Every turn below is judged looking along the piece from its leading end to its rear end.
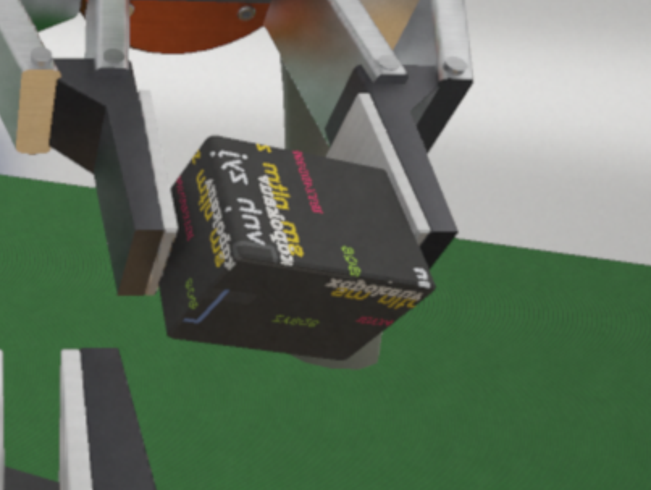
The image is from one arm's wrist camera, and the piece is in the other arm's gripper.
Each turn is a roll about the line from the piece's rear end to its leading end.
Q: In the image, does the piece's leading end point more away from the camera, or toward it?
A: Toward

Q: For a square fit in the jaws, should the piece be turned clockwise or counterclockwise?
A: Counterclockwise
